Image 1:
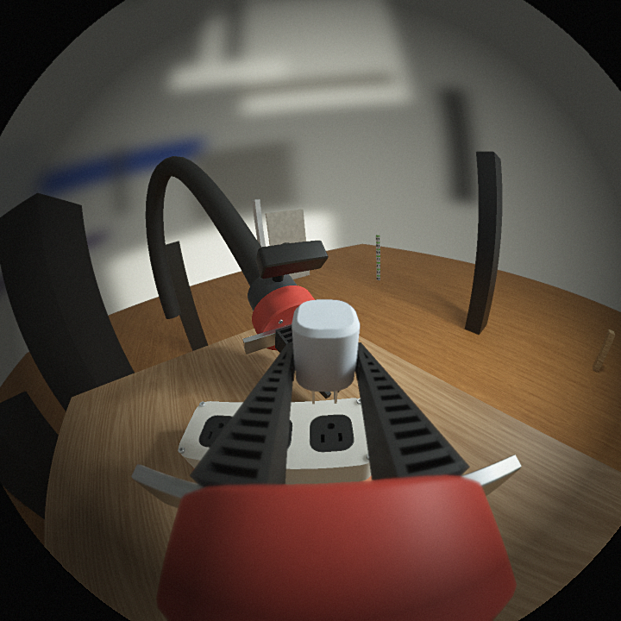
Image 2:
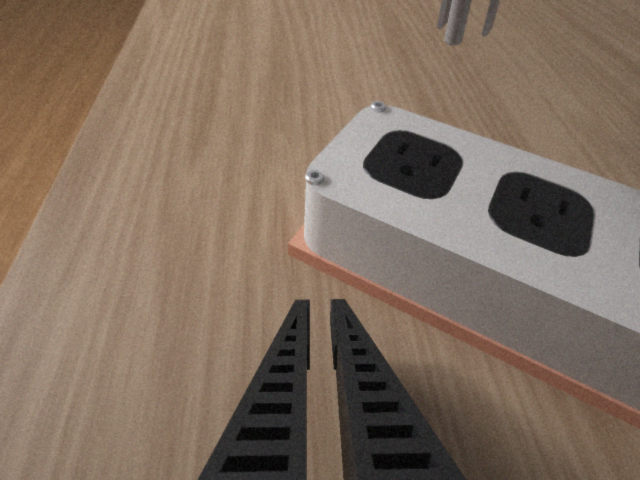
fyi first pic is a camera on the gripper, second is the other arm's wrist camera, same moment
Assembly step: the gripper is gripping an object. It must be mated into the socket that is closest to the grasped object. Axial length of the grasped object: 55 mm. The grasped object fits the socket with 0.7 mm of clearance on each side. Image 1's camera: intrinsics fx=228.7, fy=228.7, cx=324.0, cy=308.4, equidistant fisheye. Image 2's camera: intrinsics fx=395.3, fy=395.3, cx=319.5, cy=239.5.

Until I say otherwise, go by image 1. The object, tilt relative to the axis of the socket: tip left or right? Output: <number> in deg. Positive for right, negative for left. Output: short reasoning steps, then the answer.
Tip at [324, 394]
50 mm back along its center line: [325, 322]
If it were straight, that would be at [315, 322]
The difference has a component of 9.4 px right
At about 2.06 px/mm, that's 9.4 / 2.06 = 4.6 mm
Its rear end leans asin(4.6 / 50) = 5° that way, so its tip points left
So: -5
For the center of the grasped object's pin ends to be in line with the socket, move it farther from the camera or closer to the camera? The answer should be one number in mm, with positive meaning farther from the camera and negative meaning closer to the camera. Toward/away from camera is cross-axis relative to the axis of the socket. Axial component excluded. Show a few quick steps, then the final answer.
Image 1: tip at [324, 394], socket at [331, 432]
Image 2: tip at [458, 35], socket at [414, 161]
Let g be the gap along the axis, d the offset away from image 1's camera, and s the offset to the right in image 1
s ≈ -1.7 mm
In image 1 it looks 23.7 mm out along the axis: 0.57 g + 0.82 d + 0.01 s = 23.7
In image 2 it looks 36.2 mm out along the axis: 0.8 g - 0.59 d + 0.08 s = 36.2
Solving: g = 44.1 mm, d = -1.8 mm
So: +1.8
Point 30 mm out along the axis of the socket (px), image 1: [328, 406]
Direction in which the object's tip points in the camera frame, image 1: [-0.01, 0.90, 0.43]
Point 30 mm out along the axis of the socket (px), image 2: [437, 83]
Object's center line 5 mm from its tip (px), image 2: [463, 15]
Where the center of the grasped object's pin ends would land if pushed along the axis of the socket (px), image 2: [419, 161]
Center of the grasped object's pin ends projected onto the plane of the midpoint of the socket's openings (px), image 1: [329, 434]
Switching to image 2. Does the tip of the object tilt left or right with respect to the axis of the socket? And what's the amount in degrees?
5 degrees right
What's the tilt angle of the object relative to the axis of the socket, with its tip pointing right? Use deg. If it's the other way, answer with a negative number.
+5
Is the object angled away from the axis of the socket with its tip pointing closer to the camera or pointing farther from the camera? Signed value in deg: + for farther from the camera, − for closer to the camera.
-2
